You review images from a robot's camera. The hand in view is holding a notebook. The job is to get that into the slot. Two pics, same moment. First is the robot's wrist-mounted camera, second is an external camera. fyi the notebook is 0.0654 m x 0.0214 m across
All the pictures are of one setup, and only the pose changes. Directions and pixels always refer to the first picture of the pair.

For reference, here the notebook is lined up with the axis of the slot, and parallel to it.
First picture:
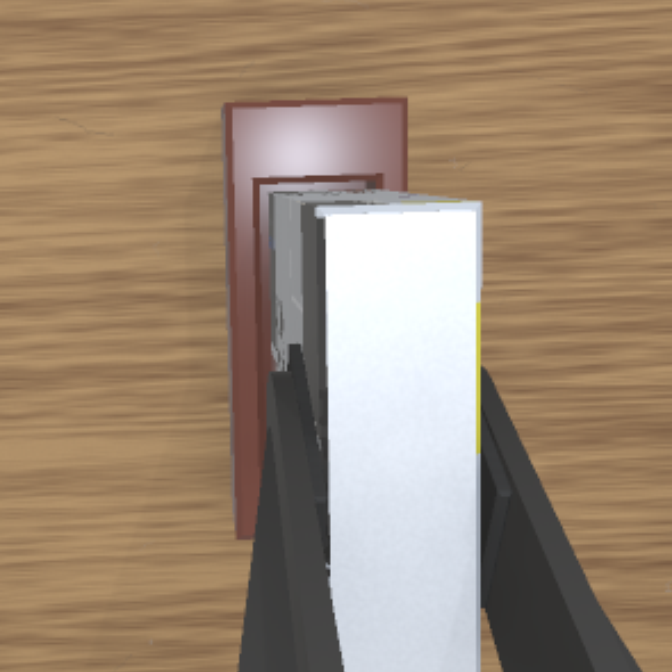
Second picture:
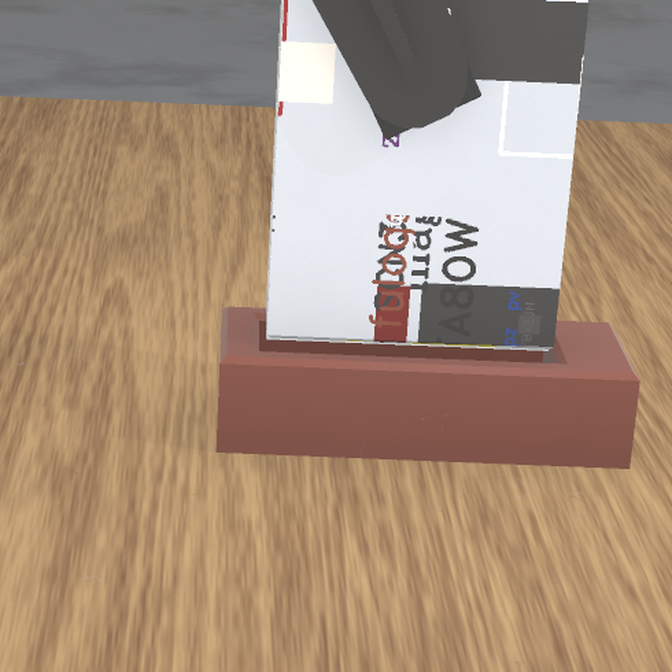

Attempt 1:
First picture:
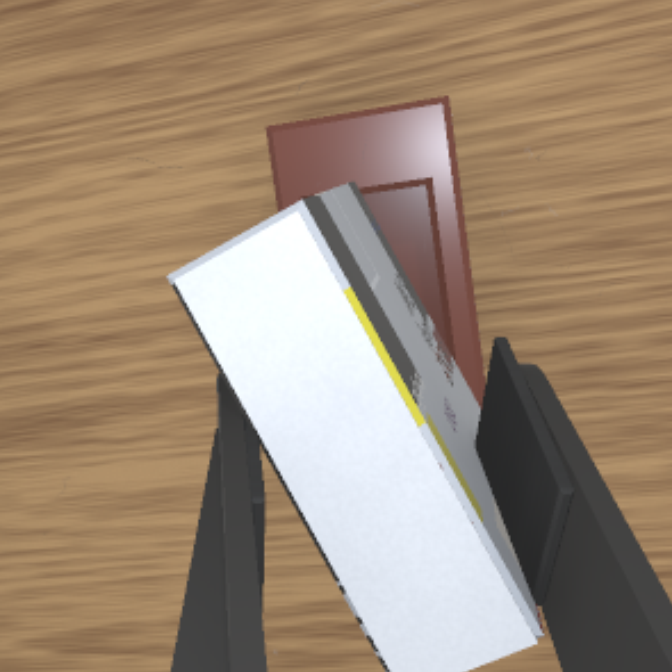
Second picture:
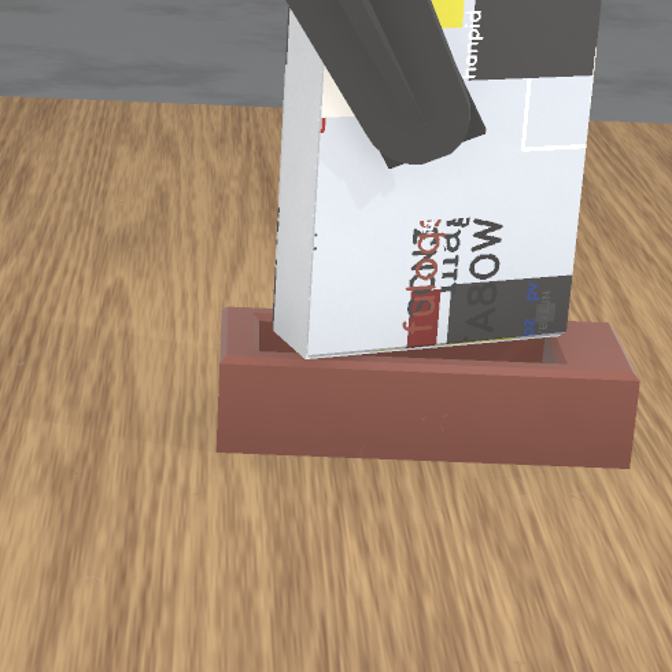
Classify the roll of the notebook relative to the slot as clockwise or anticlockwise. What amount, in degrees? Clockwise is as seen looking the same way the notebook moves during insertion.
Anticlockwise, 21°

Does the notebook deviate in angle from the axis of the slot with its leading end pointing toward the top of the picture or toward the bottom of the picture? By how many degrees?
0°

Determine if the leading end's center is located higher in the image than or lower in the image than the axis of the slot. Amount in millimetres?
Higher, 3 mm

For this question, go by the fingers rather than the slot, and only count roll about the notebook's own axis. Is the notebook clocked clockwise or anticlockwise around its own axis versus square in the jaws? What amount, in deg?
Anticlockwise, 28°

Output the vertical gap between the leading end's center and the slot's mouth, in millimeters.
1 mm

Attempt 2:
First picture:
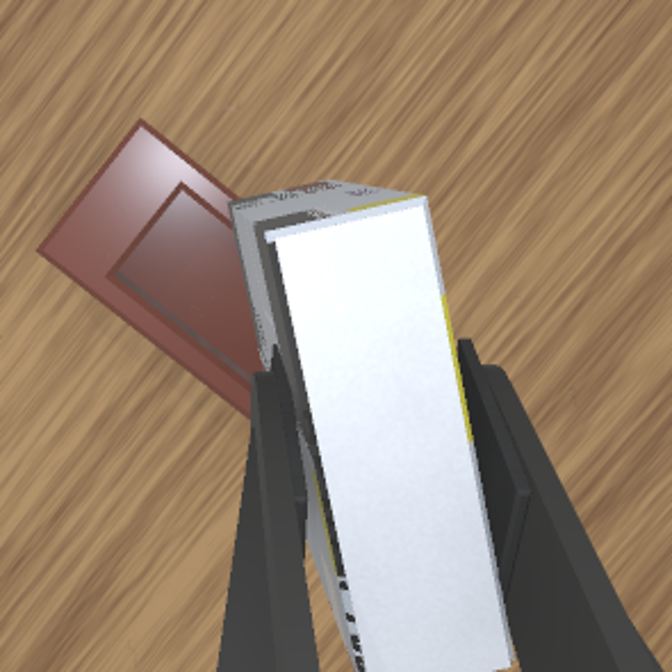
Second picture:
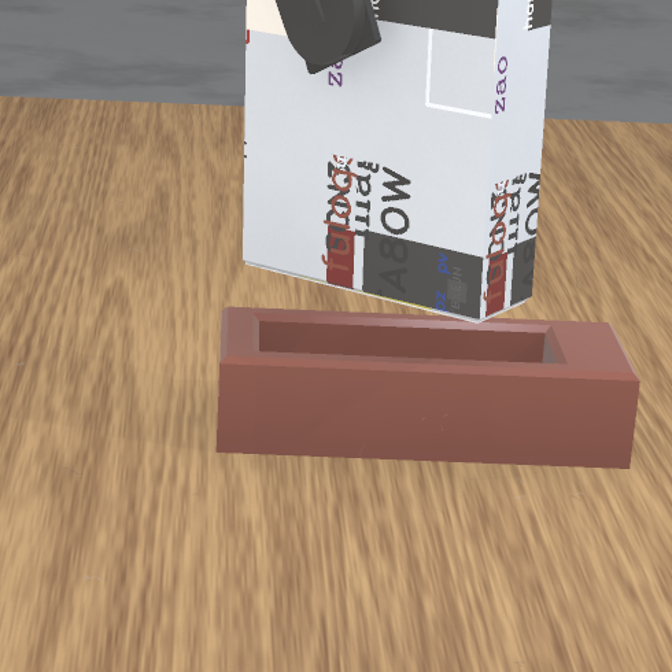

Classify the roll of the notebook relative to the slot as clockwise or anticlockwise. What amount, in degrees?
Clockwise, 39°

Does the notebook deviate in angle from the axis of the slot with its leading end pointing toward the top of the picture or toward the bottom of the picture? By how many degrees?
Up, 1°

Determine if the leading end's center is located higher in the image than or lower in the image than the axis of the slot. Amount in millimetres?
Lower, 1 mm

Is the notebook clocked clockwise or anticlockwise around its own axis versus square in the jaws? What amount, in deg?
Anticlockwise, 11°

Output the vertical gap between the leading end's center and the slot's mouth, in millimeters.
14 mm

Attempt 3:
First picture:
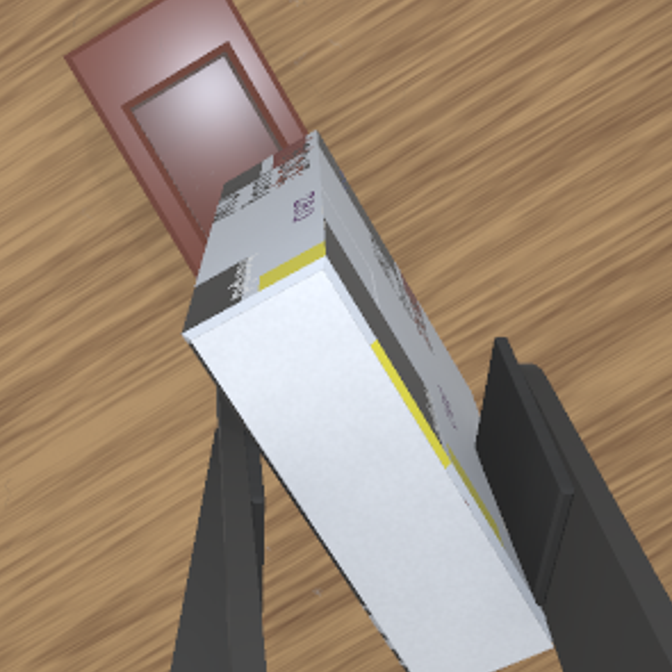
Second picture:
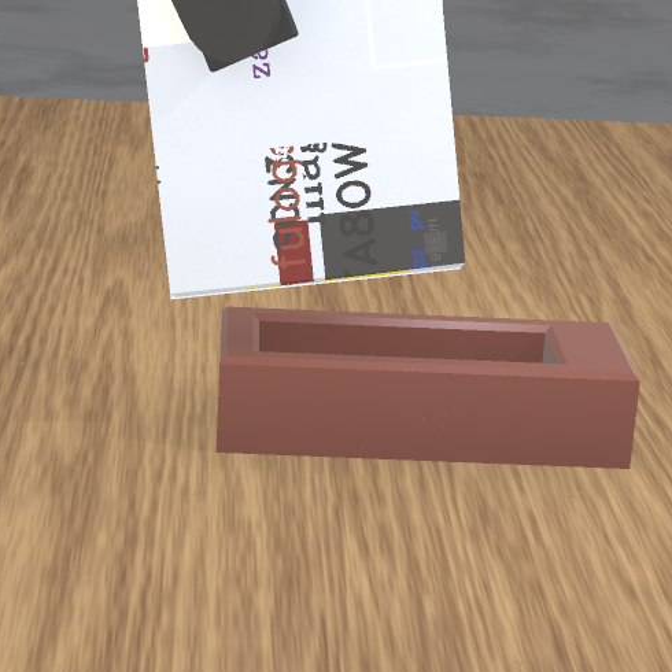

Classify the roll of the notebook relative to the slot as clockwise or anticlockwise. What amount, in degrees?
Anticlockwise, 1°

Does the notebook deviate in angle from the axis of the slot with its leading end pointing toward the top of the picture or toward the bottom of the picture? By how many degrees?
Up, 14°

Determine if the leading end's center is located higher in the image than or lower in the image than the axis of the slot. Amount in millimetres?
Lower, 15 mm

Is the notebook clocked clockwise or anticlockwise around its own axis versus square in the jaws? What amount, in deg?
Anticlockwise, 30°

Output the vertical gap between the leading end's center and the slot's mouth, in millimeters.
16 mm

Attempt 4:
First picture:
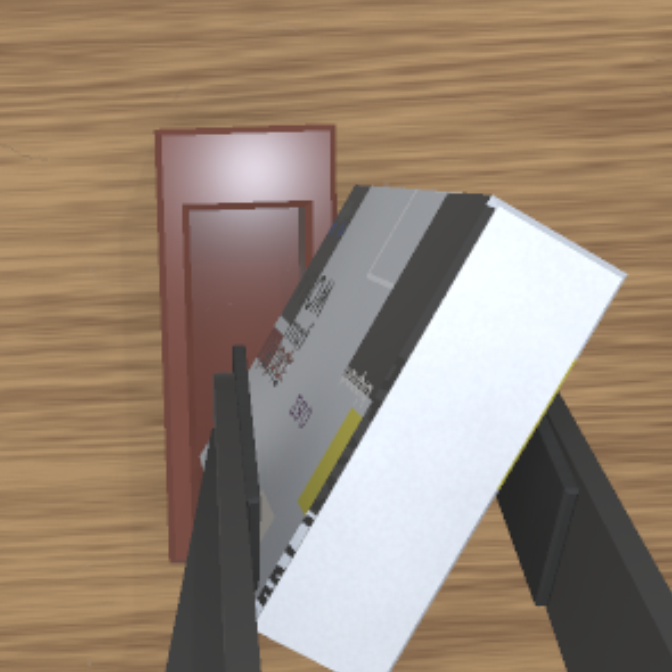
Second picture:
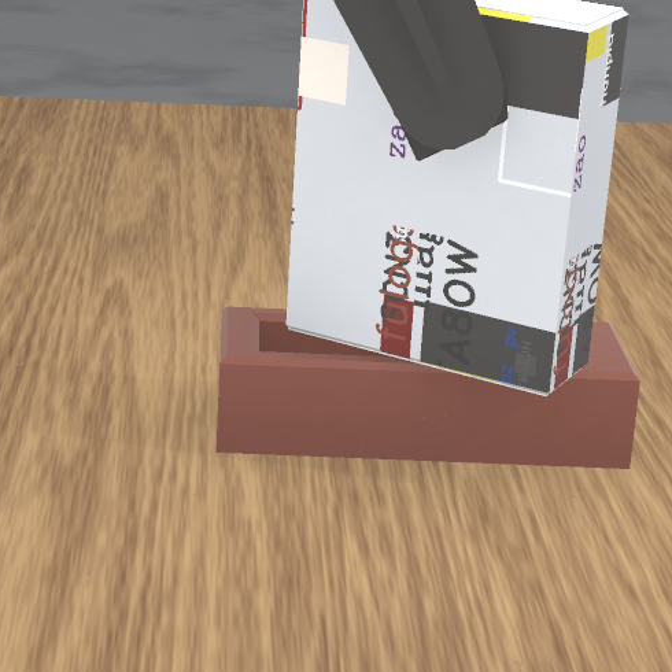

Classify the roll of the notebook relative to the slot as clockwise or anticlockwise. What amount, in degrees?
Clockwise, 31°

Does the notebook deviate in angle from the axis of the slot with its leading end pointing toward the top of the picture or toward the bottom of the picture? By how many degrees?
0°

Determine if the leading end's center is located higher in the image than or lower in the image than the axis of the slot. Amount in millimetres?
Higher, 6 mm

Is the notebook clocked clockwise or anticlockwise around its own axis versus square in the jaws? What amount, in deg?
Clockwise, 31°

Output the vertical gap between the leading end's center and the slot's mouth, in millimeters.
2 mm

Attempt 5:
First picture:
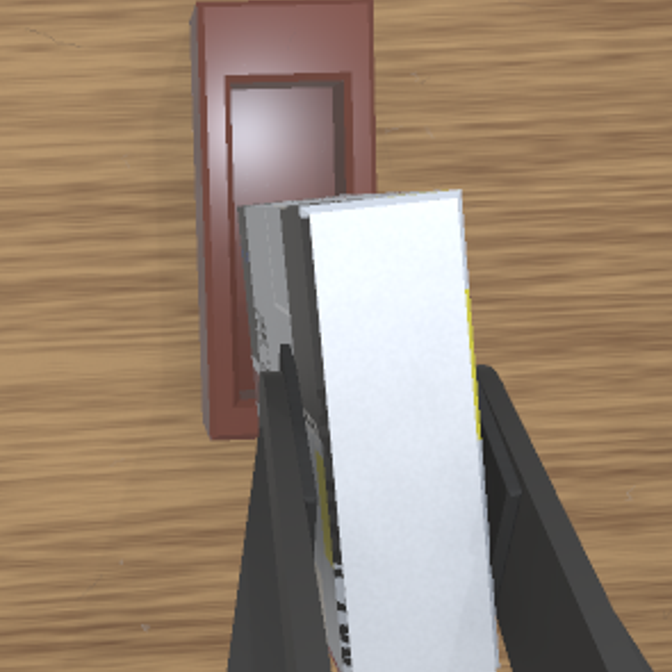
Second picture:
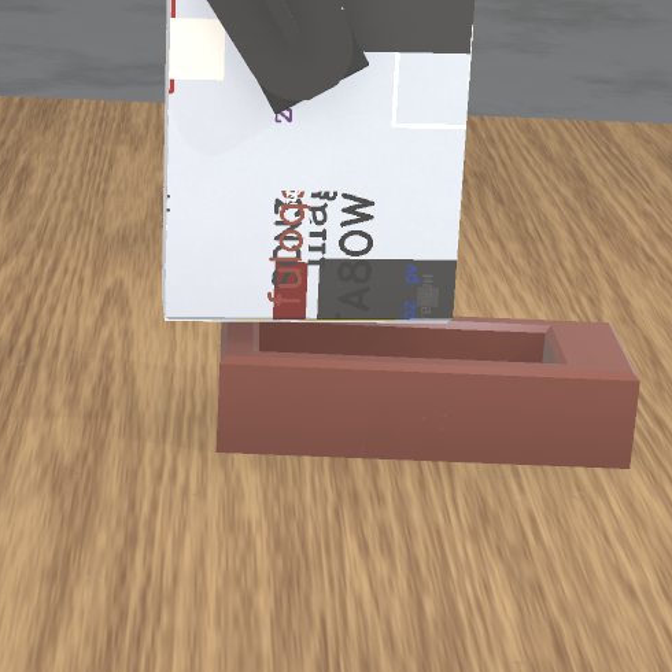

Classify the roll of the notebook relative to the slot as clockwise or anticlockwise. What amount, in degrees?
Anticlockwise, 4°

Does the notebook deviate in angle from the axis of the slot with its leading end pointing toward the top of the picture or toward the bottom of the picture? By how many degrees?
Up, 1°

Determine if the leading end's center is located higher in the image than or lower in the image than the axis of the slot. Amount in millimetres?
Lower, 24 mm

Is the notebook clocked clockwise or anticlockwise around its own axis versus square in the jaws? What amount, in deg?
Anticlockwise, 4°

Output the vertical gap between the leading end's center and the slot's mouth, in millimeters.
6 mm
